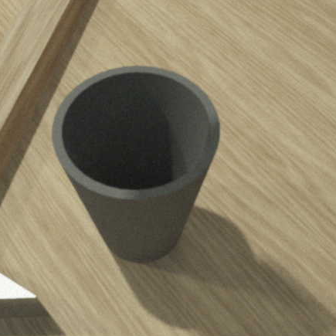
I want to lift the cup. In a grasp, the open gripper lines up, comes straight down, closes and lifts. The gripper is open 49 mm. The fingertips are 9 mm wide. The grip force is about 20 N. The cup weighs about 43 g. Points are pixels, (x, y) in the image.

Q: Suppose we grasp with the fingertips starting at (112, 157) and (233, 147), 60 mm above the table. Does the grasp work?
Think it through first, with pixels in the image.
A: Way in: clear.
The fingers overlap it by 21 mm from their tips.
Width at the pads: 5 mm
Once gripped, the pads press on it head-on.
Weight: about 43 g
Center of mass: (139, 185), 27 mm horizontally from the middle of where it's gripped
The pads can hold that.
Answer: Yes.
